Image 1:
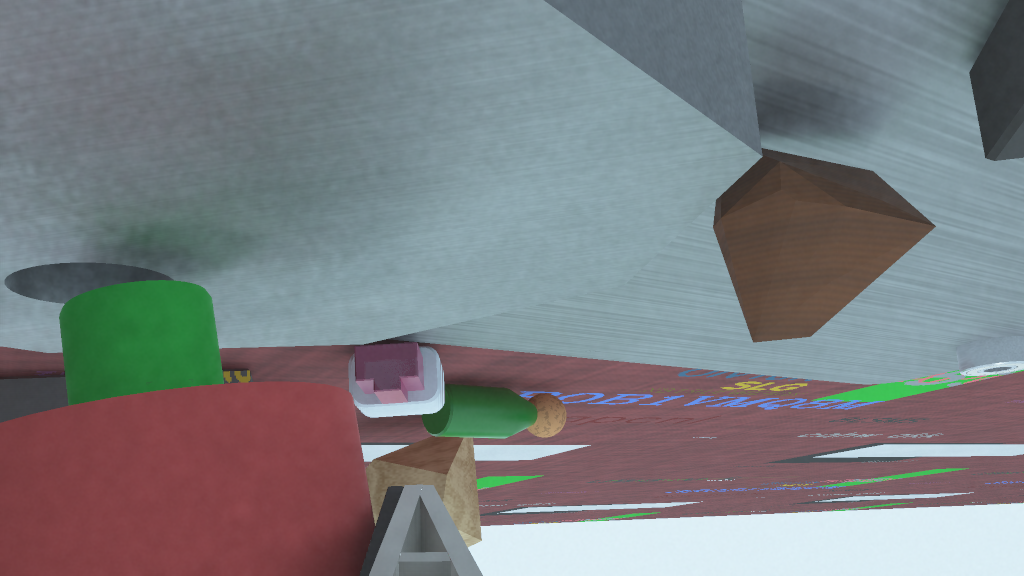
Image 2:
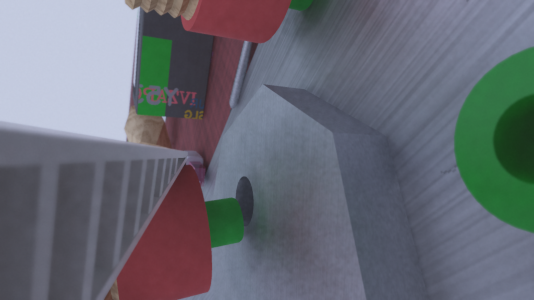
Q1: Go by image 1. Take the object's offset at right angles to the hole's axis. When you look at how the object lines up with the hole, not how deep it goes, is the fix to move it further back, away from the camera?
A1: Yes
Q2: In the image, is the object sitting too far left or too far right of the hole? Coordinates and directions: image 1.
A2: Right
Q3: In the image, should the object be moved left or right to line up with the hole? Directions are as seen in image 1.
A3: Left
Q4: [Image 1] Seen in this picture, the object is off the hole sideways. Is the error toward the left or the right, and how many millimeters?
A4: Toward the right, 4 mm
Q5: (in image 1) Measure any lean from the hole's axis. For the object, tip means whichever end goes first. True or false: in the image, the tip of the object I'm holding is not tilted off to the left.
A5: False
